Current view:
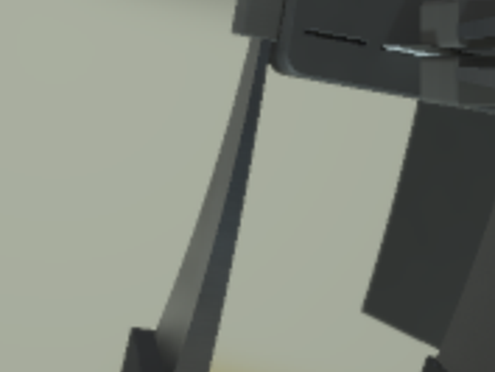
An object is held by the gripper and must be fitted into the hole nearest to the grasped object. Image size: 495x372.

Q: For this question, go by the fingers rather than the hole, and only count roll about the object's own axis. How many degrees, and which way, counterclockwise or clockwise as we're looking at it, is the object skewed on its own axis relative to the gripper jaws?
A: 10 degrees clockwise
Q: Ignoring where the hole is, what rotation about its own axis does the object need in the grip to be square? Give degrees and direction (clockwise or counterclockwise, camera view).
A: 10° counterclockwise
